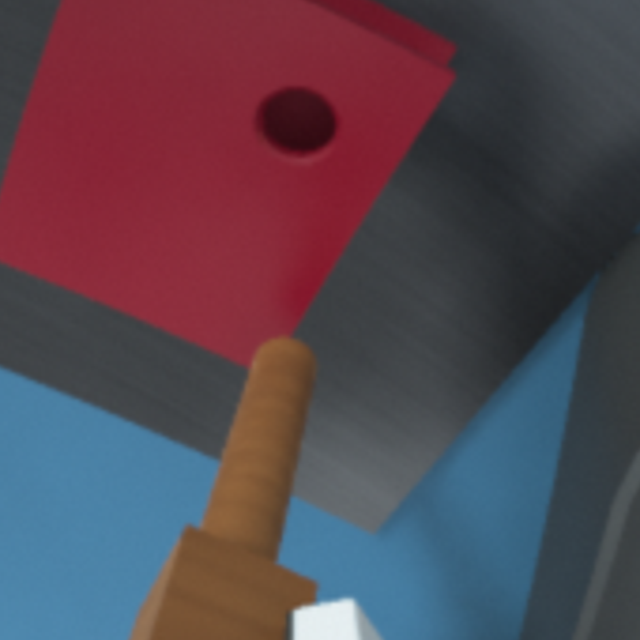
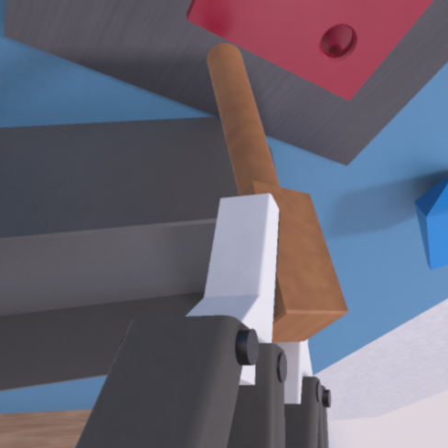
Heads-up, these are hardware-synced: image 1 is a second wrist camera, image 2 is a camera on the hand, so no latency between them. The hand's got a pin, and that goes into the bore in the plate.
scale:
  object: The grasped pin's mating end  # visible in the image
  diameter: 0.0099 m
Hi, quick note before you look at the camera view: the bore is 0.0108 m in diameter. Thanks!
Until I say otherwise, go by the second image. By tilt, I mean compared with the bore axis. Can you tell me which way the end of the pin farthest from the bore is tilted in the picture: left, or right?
Right
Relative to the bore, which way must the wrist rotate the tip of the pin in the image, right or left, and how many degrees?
Right, 3.0 degrees
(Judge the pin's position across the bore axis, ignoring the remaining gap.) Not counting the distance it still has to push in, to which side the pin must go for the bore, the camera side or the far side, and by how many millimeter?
To the far side, 13.9 mm.
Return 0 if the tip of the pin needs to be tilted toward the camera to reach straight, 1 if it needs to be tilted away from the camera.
1
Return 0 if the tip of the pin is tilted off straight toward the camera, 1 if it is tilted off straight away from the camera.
0
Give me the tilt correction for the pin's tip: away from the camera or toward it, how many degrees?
Away from the camera, 3.7°
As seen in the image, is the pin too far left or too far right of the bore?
Too far left
